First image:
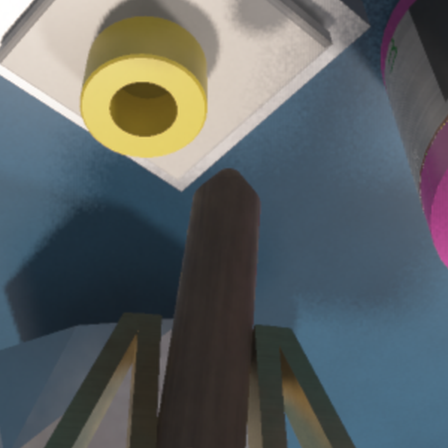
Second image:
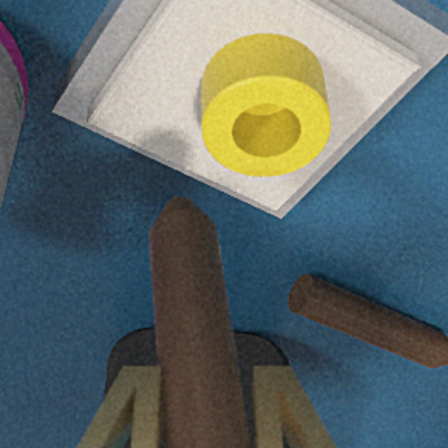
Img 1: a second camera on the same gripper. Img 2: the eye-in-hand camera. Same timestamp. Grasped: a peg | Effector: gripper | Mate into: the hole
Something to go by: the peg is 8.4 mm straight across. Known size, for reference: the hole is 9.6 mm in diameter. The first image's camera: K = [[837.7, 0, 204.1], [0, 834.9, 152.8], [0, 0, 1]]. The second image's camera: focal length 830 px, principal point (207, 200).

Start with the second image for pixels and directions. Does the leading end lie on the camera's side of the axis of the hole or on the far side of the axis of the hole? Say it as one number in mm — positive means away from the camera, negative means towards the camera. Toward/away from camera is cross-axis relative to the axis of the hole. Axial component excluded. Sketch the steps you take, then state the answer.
The second image: leading end at (179, 205), hole at (266, 131)
The first image: leading end at (229, 178), hole at (143, 109)
Let g be the gap along the axis, d the offset away from the second image's camera, and s the offset to the right in the second image
s ≈ -11.7 mm
In the second image it looks 8.4 mm out along the axis: 0.64 g + 0.77 d + 0.06 s = 8.4
In the first image it looks 7.8 mm out along the axis: 0.59 g - 0.81 d - 0.01 s = 7.8
Solving: g = 13.7 mm, d = 0.5 mm
Answer: 0.5

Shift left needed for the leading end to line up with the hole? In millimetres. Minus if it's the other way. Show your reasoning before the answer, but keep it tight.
Leading end at (179, 205), hole at (266, 131)
Gap along the axis ≈ 13.8 mm
Pushed straight in, it lands at (182, 136)
Its miss has a component of 84.4 px left
Scale that way ≈ 7.24 px/mm
Offset = 84.4 / 7.24 = 11.7 mm
Answer: -11.7

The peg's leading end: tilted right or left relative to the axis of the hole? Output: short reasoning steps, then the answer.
Leading end at (179, 205)
30 mm back along its center line: (203, 414)
If it were straight, that would be at (172, 414)
The difference has a component of 30.2 px right
At about 9.89 px/mm, that's 30.2 / 9.89 = 3.1 mm
Its back end leans asin(3.1 / 30) = 6° that way, so its leading end points left
Answer: Left

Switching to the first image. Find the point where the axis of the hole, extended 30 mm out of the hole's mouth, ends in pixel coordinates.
(130, 266)

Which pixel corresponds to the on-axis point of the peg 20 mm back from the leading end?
(216, 293)

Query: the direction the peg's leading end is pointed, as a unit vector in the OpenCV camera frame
[0.09, -0.61, 0.79]

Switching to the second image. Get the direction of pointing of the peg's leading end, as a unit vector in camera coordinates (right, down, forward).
[-0.10, -0.70, 0.71]

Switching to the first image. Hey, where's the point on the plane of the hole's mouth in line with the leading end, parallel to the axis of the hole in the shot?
(226, 115)

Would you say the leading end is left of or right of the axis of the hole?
Right

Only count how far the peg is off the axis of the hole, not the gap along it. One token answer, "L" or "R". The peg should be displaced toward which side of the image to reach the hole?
L

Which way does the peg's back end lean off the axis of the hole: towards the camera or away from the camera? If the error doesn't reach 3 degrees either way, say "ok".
ok
